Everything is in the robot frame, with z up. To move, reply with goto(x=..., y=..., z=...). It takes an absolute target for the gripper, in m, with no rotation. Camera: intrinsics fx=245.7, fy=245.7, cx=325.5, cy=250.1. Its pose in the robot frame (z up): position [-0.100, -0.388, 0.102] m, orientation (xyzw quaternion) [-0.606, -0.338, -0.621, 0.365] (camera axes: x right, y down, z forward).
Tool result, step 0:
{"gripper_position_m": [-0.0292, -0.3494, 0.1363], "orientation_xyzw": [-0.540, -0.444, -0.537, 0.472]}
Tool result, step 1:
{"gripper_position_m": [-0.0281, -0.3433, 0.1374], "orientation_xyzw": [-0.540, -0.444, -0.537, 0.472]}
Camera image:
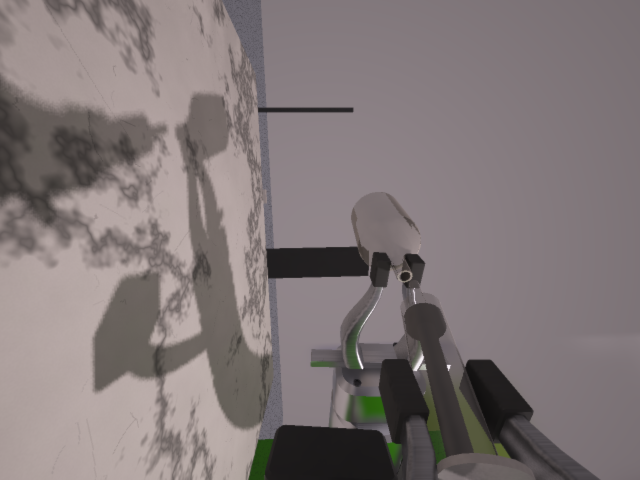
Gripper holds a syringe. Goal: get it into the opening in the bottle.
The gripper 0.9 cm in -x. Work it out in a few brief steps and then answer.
Now at [-0.0281, -0.3433, 0.1374]
Move by [-0.0090, 0.0000, 0.0000]
x: -0.0281 - 0.0090 = -0.0371
y: -0.3433 + 0.0000 = -0.3433
z: 0.1374 + 0.0000 = 0.1374
So: goto(x=-0.0371, y=-0.3433, z=0.1374)
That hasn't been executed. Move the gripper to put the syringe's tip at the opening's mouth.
goto(x=-0.0246, y=-0.3329, z=0.1370)
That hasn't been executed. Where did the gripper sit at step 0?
[-0.0292, -0.3494, 0.1363]
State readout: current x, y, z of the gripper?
[-0.0281, -0.3433, 0.1374]
